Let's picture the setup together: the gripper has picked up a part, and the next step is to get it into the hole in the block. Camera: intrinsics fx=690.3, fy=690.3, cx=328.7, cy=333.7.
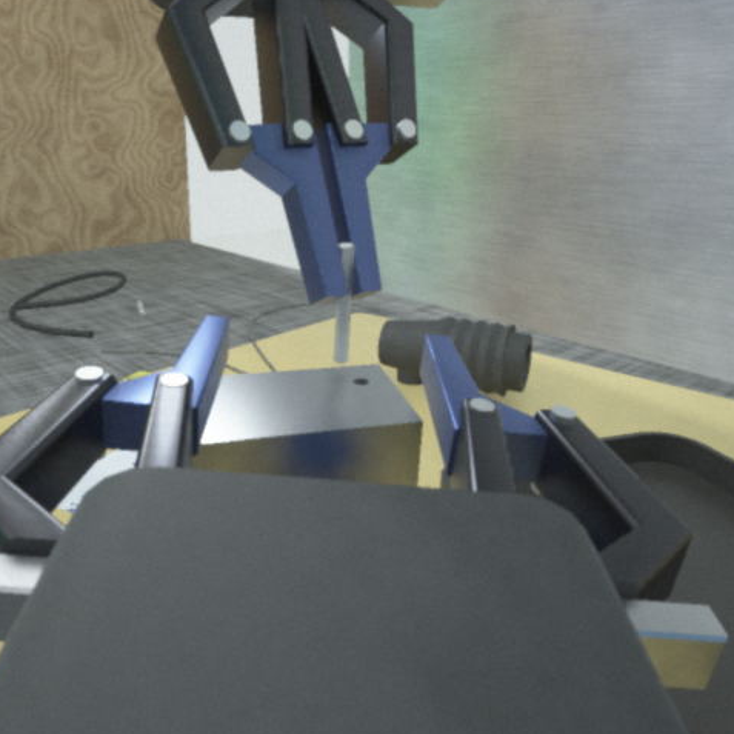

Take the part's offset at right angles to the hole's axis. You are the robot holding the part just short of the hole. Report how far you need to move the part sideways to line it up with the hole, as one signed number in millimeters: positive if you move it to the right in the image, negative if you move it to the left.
+5.2 mm
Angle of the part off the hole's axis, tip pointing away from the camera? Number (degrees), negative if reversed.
3
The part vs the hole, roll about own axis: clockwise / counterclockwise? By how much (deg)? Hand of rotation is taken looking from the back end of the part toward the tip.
Can't tell exactly from this view: somewhere between 3° clockwise and 45° counterclockwise. I'd look again from closer, or from another side.
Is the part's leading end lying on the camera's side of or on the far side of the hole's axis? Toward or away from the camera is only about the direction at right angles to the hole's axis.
far side
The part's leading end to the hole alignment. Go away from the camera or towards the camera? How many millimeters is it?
7.0 mm towards
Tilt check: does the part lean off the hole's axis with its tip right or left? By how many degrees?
1° left
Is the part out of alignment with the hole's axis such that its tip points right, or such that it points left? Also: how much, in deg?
1° left
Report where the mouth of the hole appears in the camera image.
(361, 381)
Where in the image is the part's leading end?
(340, 361)
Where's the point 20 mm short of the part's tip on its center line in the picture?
(344, 285)
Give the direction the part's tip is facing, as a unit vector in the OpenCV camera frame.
[-0.04, 0.91, 0.41]
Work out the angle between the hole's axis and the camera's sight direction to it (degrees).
65
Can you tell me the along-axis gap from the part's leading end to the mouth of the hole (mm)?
2.1
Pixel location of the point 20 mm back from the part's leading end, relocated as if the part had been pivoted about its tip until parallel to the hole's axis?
(343, 284)
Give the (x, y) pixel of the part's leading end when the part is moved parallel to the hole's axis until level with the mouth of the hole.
(340, 368)
